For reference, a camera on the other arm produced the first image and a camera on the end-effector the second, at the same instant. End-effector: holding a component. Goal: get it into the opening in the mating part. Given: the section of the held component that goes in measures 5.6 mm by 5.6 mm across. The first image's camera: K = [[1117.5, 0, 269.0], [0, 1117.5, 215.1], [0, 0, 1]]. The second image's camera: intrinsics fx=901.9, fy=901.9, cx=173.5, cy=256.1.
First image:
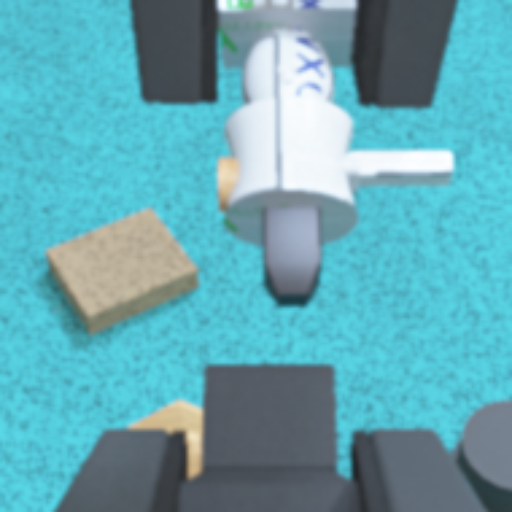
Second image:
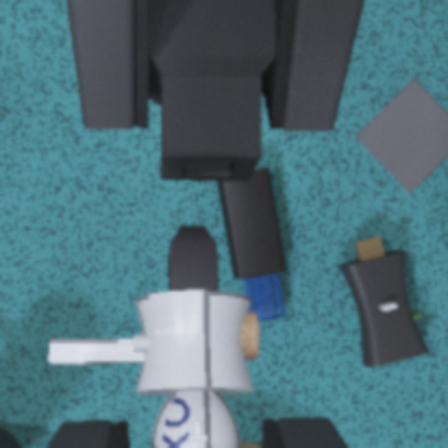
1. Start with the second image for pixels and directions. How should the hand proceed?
Swing the component's tail end 3° away from the camera, pivoting on its tip. Shift the component 2.1 mm right and 2.6 mm away from the camera. Then slide it straight in.
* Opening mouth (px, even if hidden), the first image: [269, 388]
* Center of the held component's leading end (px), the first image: [292, 300]
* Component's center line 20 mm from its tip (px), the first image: [288, 124]
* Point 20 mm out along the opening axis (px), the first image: [269, 205]
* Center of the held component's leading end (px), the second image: [191, 228]
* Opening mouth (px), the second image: [208, 169]
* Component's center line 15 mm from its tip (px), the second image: [194, 356]
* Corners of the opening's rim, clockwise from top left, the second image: [184, 162], [236, 162], [232, 176], [182, 176]
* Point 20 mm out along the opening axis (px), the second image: [209, 334]
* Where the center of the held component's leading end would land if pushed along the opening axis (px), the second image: [191, 163]
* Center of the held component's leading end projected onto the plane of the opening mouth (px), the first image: [293, 377]

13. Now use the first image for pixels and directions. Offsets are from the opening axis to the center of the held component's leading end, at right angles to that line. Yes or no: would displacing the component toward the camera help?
No

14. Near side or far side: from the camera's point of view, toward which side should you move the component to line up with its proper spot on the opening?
Far side
